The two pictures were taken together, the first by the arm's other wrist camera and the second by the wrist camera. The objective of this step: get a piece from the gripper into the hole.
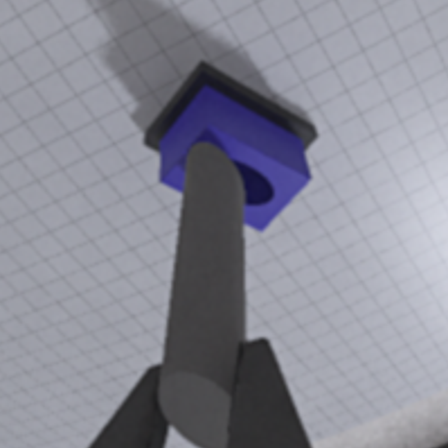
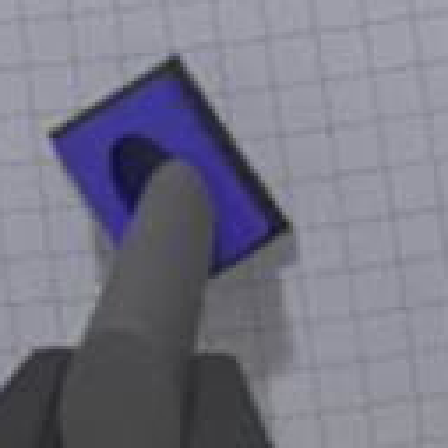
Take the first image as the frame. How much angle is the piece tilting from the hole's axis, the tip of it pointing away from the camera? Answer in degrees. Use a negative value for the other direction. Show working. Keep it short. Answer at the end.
Tip at (215,180)
50 mm back along its center line: (210,279)
If it were straight, that would be at (226,296)
The difference has a component of 17.4 px toward the camera
At about 2.58 px/mm, that's 17.4 / 2.58 = 6.7 mm
Its rear end leans asin(6.7 / 50) = 8° that way, so its tip points away from the camera
So: +8

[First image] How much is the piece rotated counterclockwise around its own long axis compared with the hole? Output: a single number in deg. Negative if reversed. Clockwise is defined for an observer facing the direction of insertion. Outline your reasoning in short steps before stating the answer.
Across its tip, its midline runs from (193,187) to (238,172)
Matched to the hole, that would run from (202,196) to (229,163)
So it's rolled about 33° clockwise
So: -33

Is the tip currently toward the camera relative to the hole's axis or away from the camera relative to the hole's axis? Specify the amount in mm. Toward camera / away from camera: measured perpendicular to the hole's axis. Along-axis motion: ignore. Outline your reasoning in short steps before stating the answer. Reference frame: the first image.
Tip at (215,180), hole at (236,182)
Gap along the axis ≈ 4.2 mm
Pushed straight in, it lands at (214,172)
Its miss has a component of 11.9 px toward the camera
Scale that way ≈ 2.41 px/mm
Offset = 11.9 / 2.41 = 4.9 mm
So: Toward, 4.9 mm

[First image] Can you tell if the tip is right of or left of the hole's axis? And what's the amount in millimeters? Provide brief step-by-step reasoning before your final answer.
Tip at (215,180), hole at (236,182)
Gap along the axis ≈ 4.2 mm
Pushed straight in, it lands at (214,172)
Its miss has a component of 20.3 px left
Scale that way ≈ 3.1 px/mm
Offset = 20.3 / 3.1 = 6.5 mm
So: Left, 6.5 mm

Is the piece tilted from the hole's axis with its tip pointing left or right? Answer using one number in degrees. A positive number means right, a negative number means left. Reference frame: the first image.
+4
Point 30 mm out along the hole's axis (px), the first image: (244,245)
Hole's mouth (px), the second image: (156,192)
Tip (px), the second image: (176,225)
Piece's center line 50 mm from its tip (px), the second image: (154,307)
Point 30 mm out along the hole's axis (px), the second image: (137,209)
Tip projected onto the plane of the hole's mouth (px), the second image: (178,223)

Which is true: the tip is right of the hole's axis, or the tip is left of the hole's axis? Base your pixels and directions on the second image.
Right

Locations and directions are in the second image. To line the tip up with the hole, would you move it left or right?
Left
